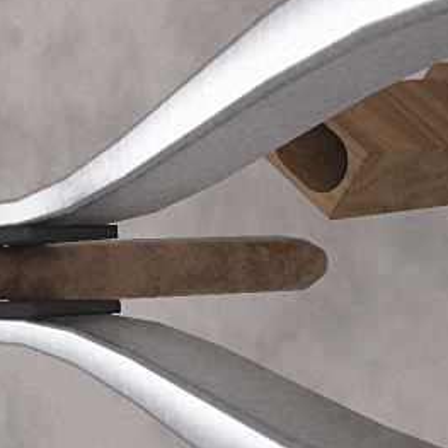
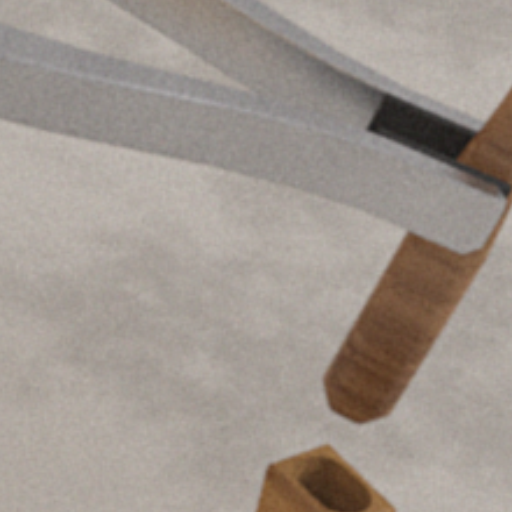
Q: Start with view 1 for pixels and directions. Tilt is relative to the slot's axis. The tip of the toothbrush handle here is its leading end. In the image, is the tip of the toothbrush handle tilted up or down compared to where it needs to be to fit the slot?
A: down

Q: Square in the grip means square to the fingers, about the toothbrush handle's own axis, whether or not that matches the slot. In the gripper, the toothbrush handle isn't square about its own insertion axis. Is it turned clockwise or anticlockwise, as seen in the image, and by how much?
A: clockwise, 6°

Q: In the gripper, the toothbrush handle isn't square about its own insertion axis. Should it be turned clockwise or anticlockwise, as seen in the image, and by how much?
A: anticlockwise, 6°

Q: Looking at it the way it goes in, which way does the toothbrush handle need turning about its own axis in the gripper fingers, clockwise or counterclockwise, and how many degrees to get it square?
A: 6° counterclockwise

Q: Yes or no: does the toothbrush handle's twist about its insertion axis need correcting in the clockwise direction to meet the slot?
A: Yes

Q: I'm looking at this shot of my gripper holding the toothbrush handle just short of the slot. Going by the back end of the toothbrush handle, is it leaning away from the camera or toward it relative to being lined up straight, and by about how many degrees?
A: Away from the camera, 11°

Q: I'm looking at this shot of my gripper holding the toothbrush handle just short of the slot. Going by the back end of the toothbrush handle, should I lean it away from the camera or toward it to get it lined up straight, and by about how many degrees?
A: Toward the camera, 11°

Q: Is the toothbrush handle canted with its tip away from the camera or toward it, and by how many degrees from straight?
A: Tip toward the camera, 11°

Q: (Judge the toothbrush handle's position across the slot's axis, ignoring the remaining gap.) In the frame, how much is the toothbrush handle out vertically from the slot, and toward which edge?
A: 16 mm, toward the bottom edge
